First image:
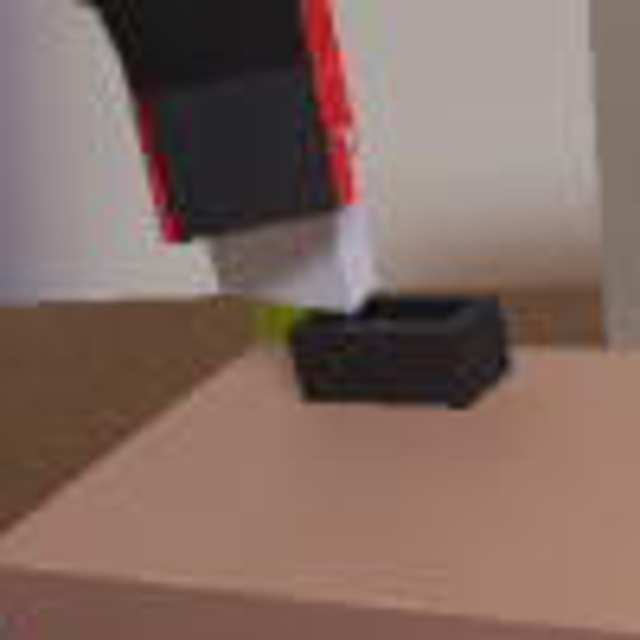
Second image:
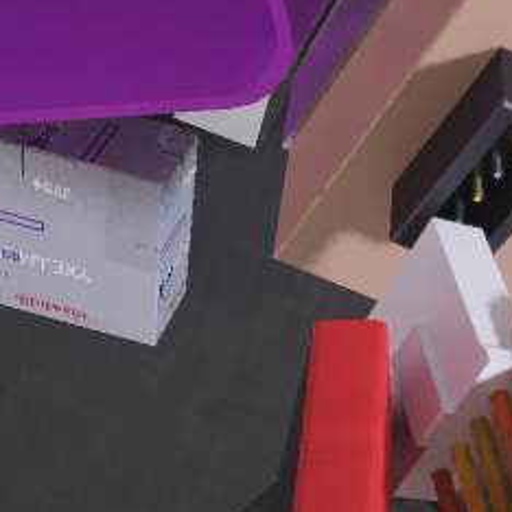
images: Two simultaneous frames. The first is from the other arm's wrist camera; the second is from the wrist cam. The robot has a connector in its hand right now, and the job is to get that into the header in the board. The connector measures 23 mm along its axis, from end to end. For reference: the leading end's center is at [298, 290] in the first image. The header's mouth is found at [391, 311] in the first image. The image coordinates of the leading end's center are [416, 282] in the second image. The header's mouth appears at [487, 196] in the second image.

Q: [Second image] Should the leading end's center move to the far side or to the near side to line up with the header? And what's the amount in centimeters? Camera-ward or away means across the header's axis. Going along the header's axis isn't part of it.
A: 1.2 cm to the near side
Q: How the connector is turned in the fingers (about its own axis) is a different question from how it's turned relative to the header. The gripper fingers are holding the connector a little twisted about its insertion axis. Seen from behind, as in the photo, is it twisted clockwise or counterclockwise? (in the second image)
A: Clockwise
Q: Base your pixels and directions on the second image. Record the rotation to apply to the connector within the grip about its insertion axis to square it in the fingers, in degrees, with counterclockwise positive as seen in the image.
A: +30°
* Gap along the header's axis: 0.2 cm
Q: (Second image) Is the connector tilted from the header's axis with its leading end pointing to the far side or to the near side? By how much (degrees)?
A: 1 degree to the far side
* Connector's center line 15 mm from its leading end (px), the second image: [449, 378]
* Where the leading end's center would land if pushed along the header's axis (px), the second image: [416, 268]
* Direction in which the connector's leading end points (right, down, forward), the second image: [-0.26, -0.61, 0.75]
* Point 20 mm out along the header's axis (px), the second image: [491, 330]
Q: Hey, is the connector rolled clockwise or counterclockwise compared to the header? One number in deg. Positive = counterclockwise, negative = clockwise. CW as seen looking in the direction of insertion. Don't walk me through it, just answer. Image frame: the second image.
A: 2
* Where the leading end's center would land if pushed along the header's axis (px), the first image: [302, 306]
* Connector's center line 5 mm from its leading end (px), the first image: [290, 258]
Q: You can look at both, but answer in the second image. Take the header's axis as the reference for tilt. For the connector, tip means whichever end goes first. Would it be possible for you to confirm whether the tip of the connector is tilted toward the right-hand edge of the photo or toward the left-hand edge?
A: It is tilted toward the left-hand edge.
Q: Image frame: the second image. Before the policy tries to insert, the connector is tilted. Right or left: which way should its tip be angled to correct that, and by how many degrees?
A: Right, 15 degrees
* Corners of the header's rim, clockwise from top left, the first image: [307, 321], [338, 299], [476, 300], [447, 324]
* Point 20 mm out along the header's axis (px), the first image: [359, 159]
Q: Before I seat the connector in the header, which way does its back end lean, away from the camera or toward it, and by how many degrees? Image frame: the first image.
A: Toward the camera, by 15 degrees.
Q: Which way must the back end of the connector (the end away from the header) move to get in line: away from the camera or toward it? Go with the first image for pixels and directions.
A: Away from the camera
